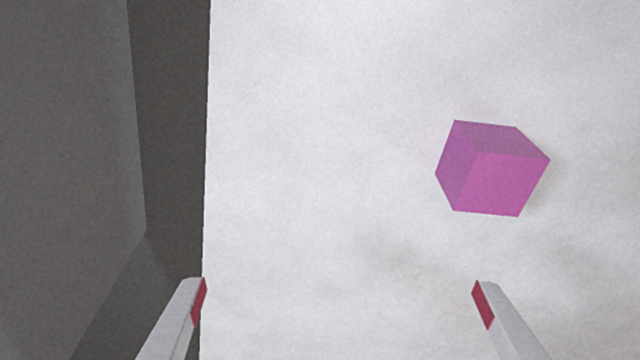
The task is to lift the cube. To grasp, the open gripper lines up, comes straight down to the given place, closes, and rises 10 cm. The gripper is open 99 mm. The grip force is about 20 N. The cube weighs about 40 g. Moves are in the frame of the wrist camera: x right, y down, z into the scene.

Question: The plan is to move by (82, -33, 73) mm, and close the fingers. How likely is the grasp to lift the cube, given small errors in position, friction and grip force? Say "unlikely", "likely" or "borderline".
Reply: borderline

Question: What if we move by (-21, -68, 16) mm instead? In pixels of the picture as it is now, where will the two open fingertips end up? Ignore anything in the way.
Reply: (169, 107) and (406, 112)

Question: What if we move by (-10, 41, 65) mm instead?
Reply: (225, 322) and (403, 324)
